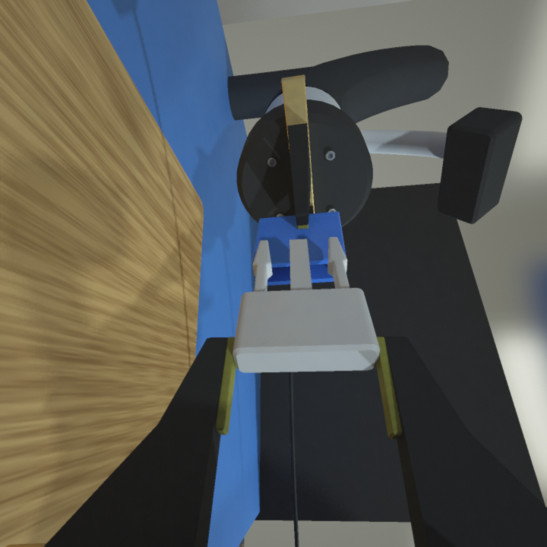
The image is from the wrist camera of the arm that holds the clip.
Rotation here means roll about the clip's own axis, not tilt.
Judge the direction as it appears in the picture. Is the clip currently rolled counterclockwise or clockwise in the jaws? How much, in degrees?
0°

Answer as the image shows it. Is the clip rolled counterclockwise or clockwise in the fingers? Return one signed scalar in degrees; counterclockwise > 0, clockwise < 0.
0

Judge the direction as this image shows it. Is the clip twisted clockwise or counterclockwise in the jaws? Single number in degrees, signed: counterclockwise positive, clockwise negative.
0
